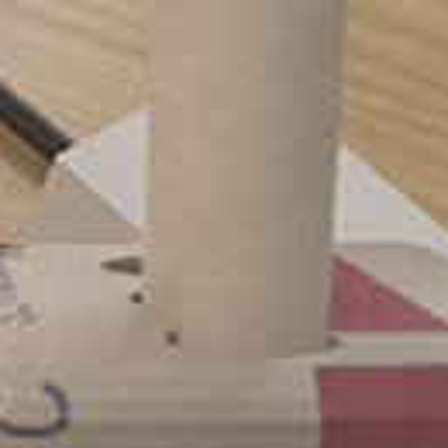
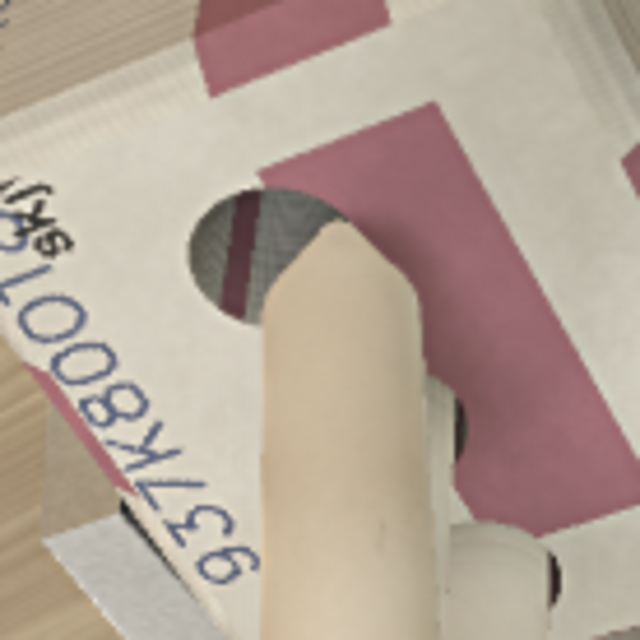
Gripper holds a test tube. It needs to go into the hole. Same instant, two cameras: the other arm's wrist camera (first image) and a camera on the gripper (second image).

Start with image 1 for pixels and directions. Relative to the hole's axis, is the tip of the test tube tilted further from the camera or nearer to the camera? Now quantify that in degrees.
Nearer, 1°
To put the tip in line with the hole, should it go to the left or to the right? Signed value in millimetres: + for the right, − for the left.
-4.0
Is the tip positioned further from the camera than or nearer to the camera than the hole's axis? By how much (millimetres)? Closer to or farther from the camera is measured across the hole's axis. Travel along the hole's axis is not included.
Further, 1.2 mm
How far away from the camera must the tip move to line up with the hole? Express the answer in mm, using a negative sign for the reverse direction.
-1.2
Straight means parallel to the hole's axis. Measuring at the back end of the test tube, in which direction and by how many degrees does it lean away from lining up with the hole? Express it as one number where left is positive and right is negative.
-5°
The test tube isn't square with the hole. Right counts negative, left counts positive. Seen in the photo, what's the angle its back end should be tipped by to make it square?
5°
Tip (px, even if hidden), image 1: x=231, y=255
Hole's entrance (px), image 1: x=171, y=266
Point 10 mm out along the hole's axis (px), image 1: x=177, y=120
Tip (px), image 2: x=339, y=236
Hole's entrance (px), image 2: x=276, y=260
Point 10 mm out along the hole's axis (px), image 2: x=260, y=377
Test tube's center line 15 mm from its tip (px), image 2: x=343, y=407
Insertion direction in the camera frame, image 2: [0.08, -0.71, 0.70]
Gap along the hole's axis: 0.7 mm
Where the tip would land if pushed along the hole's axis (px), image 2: x=339, y=229
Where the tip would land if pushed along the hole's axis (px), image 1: x=230, y=264
